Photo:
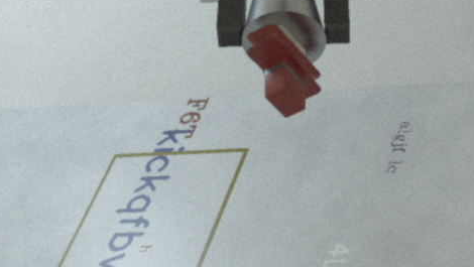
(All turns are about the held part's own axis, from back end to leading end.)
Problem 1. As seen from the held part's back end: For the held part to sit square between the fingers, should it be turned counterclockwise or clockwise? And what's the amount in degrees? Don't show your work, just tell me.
counterclockwise, 30°

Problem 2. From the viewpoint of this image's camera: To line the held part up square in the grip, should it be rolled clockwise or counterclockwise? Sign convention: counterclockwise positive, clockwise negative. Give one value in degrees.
-30

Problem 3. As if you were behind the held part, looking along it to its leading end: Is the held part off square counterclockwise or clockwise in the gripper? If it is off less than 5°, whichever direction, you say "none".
clockwise

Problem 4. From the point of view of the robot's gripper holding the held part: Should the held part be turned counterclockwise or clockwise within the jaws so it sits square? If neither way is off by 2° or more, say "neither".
counterclockwise
